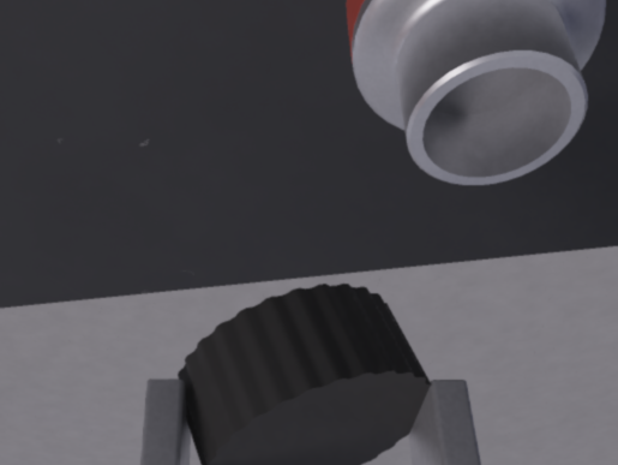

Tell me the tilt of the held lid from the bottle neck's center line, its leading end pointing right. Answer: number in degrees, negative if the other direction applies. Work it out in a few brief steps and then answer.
Leading end at (285, 357)
10 mm back along its center line: (308, 409)
If it were straight, that would be at (287, 413)
The difference has a component of 20.3 px right
At about 6.34 px/mm, that's 20.3 / 6.34 = 3.2 mm
Its rear end leans asin(3.2 / 10) = 19° that way, so its leading end points left
=> -19

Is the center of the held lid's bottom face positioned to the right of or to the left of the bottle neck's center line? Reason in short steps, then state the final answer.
Leading end at (285, 357), bottle neck at (495, 127)
Gap along the axis ≈ 36.9 mm
Pushed straight on, it lands at (280, 188)
Its miss has a component of 221.0 px left
Scale that way ≈ 5.65 px/mm
Offset = 221.0 / 5.65 = 39.1 mm
=> left

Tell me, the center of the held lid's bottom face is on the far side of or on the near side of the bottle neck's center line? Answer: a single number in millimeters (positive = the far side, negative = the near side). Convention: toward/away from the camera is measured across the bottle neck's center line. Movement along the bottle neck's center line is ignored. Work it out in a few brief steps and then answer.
Leading end at (285, 357), bottle neck at (495, 127)
Gap along the axis ≈ 36.9 mm
Pushed straight on, it lands at (280, 188)
Its miss has a component of 23.3 px to the far side
Scale that way ≈ 3.93 px/mm
Offset = 23.3 / 3.93 = 5.9 mm
=> 5.9

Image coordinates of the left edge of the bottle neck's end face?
(410, 142)

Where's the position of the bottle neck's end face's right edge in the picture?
(584, 110)

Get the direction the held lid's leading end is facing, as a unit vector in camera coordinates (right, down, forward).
[-0.32, -0.79, 0.52]
